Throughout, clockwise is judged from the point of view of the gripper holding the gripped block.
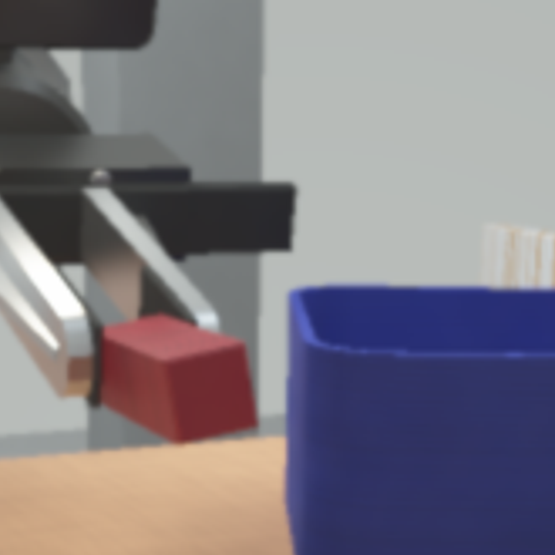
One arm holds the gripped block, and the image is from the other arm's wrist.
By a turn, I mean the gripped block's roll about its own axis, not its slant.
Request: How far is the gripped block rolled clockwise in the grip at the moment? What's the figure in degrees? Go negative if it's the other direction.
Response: 9
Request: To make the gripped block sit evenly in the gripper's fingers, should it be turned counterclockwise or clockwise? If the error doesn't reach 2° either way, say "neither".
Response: counterclockwise
